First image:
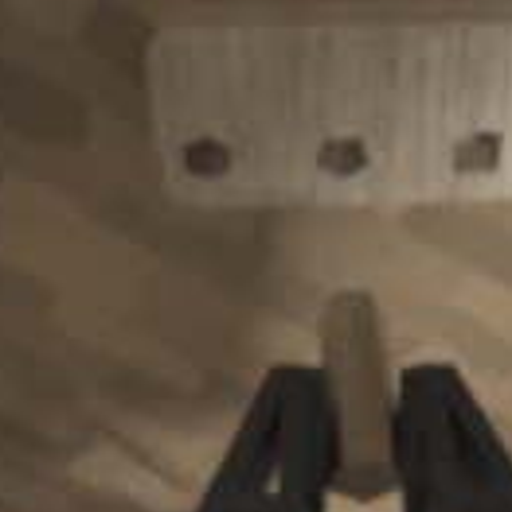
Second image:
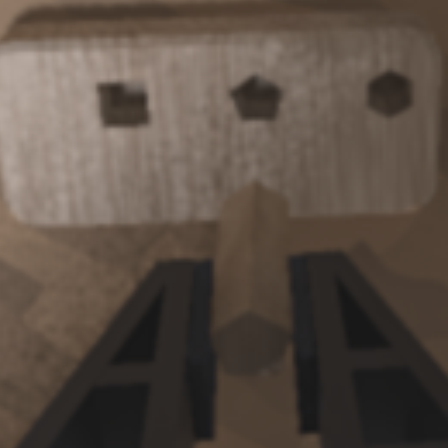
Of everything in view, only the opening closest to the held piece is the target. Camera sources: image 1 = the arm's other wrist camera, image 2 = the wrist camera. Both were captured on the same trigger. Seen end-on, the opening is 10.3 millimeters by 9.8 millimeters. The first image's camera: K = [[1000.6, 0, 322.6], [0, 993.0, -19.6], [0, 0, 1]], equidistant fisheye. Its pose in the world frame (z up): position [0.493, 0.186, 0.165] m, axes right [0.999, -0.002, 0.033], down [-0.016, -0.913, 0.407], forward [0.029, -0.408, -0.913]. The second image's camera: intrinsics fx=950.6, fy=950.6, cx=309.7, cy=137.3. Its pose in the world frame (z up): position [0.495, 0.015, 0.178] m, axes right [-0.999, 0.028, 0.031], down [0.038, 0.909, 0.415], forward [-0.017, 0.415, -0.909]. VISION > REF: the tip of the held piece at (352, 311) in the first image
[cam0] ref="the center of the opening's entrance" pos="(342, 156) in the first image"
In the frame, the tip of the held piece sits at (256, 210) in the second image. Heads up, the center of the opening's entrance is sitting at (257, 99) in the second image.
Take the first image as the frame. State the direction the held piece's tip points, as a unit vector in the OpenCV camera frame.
[-0.03, -0.41, 0.91]
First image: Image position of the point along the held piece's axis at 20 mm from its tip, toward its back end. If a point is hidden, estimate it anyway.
(360, 409)
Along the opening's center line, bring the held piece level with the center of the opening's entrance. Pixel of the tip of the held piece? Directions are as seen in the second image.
(261, 101)
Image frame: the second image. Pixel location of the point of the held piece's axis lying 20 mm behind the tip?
(253, 286)
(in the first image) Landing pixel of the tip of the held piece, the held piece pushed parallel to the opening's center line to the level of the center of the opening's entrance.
(338, 154)
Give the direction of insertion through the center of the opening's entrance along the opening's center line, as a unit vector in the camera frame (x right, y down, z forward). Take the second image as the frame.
[-0.03, -0.41, 0.91]
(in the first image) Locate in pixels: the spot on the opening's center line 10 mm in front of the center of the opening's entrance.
(345, 188)
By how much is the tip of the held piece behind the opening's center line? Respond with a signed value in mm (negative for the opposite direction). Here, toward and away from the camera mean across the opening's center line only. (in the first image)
-0.5
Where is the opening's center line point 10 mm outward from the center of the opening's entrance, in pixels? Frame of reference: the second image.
(256, 120)
